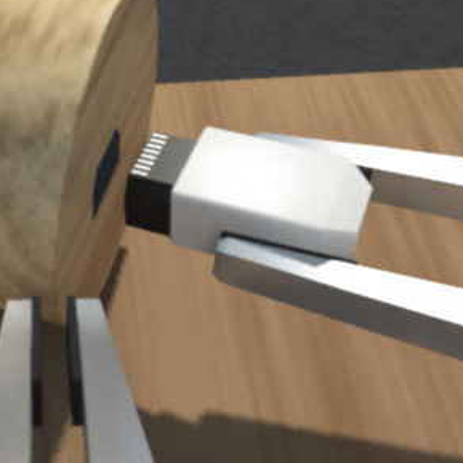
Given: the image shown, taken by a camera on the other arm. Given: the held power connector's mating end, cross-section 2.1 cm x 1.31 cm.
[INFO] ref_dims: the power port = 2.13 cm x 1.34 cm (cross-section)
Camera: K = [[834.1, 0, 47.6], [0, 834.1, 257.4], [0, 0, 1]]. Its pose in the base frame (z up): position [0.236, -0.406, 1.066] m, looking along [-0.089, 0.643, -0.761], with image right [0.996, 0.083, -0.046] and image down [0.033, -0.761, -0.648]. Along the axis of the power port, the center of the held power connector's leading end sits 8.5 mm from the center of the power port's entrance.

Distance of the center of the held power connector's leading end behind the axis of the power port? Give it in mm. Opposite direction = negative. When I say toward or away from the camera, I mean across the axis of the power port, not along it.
-2
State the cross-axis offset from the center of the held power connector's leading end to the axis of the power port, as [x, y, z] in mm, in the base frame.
[0.2, 0.9, -2.0]
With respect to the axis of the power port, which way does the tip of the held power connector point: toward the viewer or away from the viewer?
Away
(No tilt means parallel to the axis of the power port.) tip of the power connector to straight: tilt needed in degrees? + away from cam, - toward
-6.6°
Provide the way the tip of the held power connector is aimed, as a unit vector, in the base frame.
[-0.93, 0.36, -0.06]
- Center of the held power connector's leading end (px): (141, 173)
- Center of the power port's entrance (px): (106, 169)
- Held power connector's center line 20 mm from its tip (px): (226, 194)
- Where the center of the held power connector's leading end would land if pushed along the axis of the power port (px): (105, 165)
